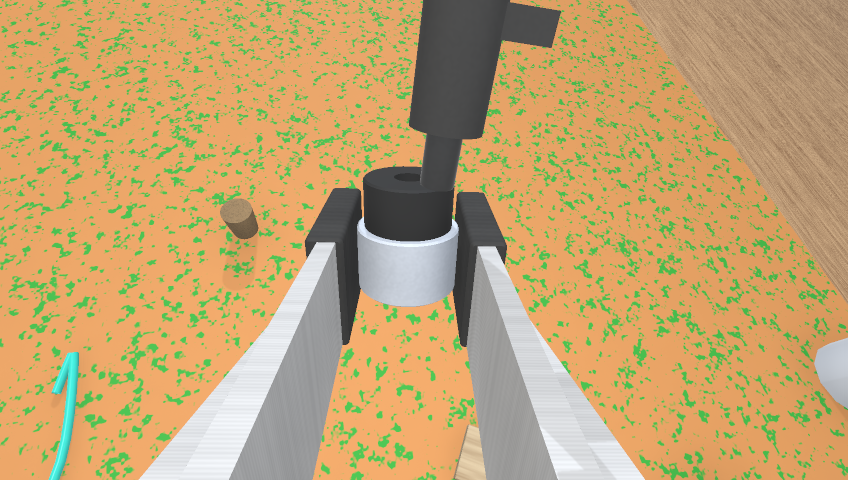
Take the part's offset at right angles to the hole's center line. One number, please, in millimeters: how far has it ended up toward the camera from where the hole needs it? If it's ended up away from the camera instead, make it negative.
+15.3 mm
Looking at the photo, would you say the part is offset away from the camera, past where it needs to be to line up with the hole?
No
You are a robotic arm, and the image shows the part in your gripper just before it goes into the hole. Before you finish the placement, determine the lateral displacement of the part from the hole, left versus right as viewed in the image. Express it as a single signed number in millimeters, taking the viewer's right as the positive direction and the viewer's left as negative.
+5.0 mm
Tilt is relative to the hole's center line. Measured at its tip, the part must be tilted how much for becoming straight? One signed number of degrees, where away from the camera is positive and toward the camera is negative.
-3°
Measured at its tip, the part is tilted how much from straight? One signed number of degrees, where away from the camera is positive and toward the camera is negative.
+3°
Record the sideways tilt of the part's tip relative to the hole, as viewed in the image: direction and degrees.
Left, 6°
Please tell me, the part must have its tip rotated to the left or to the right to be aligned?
To the right.
